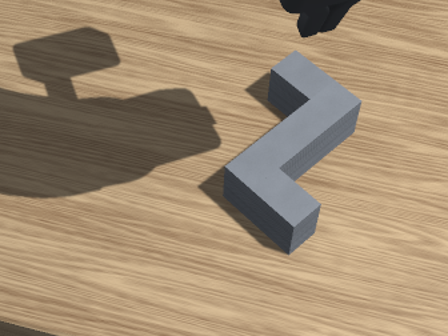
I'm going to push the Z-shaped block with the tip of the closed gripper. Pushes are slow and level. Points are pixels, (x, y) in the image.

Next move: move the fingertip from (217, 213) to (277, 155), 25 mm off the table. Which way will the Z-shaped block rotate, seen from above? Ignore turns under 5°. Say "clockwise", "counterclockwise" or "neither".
neither
